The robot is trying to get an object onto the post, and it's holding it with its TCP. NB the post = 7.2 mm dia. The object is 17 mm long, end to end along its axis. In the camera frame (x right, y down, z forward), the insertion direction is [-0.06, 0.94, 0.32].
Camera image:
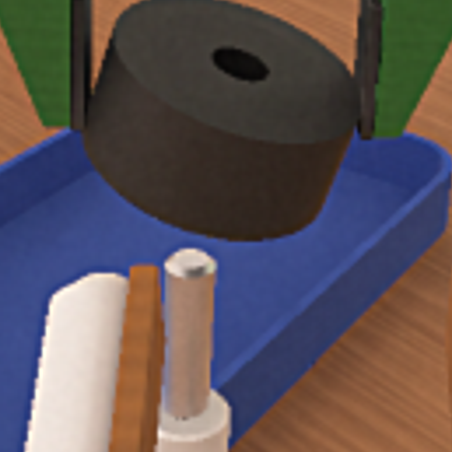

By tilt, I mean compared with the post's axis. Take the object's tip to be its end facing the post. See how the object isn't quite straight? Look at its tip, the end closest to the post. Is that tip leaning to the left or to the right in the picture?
Left
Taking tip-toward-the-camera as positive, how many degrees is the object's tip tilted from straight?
-6.3 degrees
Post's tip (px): (190, 258)
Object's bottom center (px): (203, 162)
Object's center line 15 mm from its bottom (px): (236, 73)
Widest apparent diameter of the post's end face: 36 px
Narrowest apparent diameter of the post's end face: 19 px
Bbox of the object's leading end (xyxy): [80, 88, 323, 245]
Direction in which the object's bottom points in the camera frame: [-0.33, 0.86, 0.39]
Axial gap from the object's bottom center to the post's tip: 0.0150 m
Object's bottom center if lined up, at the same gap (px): (194, 164)
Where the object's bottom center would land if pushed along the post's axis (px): (199, 255)
